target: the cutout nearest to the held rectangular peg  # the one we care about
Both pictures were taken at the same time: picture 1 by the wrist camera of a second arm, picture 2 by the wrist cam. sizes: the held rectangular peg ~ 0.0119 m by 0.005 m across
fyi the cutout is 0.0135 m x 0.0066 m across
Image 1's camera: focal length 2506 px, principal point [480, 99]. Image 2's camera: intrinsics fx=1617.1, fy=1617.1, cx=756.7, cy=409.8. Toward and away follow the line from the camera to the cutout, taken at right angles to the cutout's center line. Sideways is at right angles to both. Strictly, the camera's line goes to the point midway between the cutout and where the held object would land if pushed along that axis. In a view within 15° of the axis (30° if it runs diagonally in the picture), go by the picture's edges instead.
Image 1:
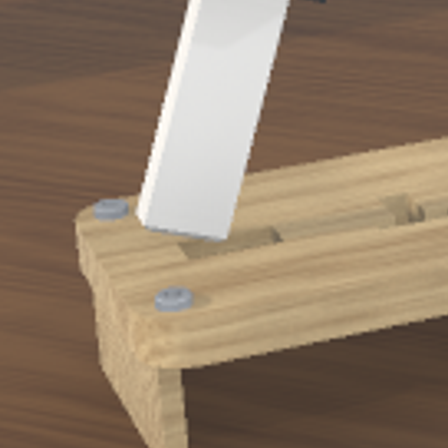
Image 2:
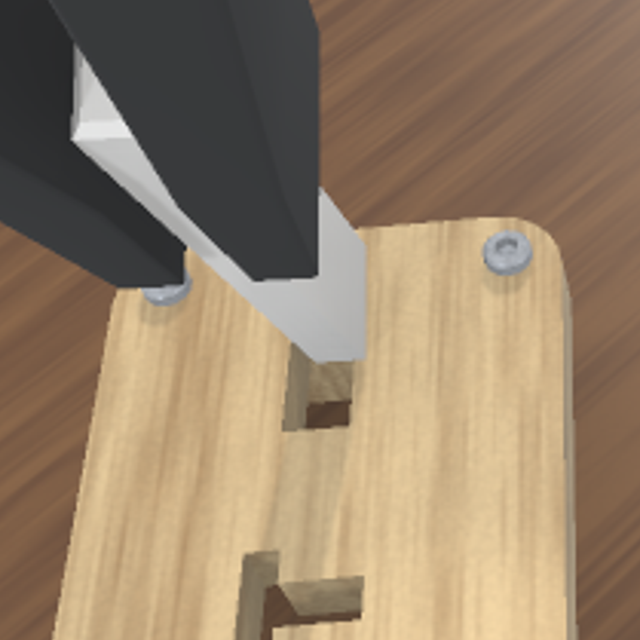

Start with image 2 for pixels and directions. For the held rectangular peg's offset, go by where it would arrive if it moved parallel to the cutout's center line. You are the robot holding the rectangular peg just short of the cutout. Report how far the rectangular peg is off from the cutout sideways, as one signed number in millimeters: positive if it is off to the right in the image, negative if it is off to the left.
+5 mm

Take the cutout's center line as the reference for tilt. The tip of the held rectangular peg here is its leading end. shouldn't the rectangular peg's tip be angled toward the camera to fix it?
yes

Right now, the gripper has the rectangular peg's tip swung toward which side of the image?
Right

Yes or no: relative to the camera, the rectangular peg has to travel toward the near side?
Yes

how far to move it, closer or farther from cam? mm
closer, 5 mm

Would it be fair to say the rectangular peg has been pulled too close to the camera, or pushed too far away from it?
pushed
